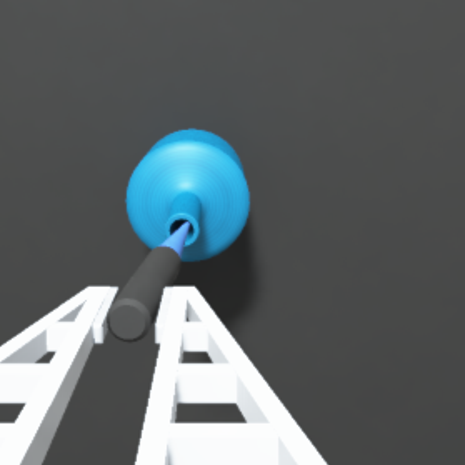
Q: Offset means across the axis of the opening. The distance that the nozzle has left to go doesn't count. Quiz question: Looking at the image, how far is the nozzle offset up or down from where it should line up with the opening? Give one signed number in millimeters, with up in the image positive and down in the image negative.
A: +11.2 mm
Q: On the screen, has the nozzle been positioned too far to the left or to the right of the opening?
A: It has been positioned too far to the right.
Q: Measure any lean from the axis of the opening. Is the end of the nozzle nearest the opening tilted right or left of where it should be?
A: right
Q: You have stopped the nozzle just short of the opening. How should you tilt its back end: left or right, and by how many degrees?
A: Right, 5°
